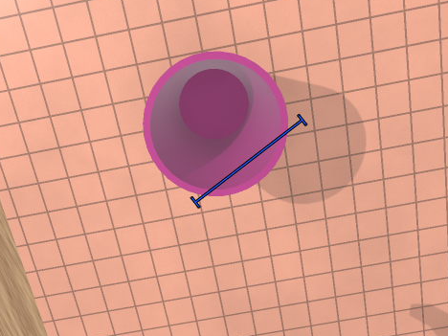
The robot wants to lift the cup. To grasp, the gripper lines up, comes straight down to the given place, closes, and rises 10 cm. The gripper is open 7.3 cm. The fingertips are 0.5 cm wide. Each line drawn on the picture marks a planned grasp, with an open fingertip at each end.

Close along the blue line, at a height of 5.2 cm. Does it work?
No
